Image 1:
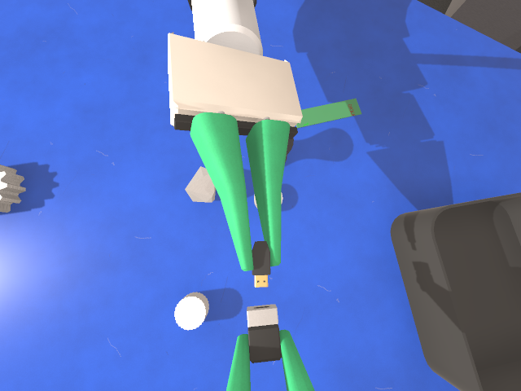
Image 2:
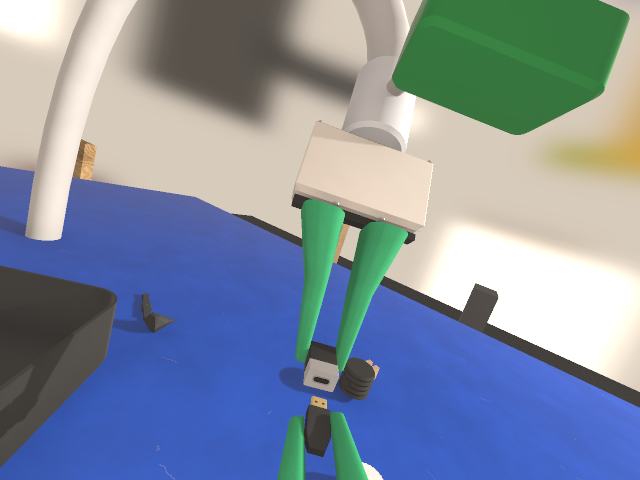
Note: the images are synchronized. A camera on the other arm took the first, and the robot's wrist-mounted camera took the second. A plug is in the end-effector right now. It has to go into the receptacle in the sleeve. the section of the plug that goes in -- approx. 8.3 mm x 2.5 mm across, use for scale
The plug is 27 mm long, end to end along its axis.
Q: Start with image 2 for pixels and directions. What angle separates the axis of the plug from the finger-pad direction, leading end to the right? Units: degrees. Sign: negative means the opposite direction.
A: 7
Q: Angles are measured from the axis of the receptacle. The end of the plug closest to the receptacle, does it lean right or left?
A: It leans right.
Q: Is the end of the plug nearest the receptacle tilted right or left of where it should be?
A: right
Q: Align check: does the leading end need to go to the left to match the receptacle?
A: no
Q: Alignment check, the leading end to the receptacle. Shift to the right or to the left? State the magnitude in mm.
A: 1.4 mm right
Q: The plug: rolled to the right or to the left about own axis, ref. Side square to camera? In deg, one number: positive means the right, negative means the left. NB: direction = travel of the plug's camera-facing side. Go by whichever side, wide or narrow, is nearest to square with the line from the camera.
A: 14
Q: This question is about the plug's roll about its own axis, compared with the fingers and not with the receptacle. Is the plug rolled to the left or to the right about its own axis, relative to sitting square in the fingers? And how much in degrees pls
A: 19° right
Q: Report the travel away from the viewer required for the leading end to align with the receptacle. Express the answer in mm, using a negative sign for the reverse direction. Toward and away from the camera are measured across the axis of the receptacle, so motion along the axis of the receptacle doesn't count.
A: -1.5
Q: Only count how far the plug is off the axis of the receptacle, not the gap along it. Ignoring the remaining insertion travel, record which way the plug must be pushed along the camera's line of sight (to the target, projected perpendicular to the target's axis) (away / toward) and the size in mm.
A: Toward, 1.5 mm
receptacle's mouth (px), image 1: (261, 307)
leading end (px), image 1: (261, 287)
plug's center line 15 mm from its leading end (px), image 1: (260, 261)
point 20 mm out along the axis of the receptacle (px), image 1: (258, 271)
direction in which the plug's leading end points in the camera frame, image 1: [0.01, 0.97, -0.25]
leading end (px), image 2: (319, 399)
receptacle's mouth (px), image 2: (321, 380)
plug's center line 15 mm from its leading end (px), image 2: (317, 425)
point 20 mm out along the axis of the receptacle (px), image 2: (322, 412)
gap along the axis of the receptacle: 10.8 mm
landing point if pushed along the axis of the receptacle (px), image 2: (318, 382)
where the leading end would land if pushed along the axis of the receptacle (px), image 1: (262, 306)
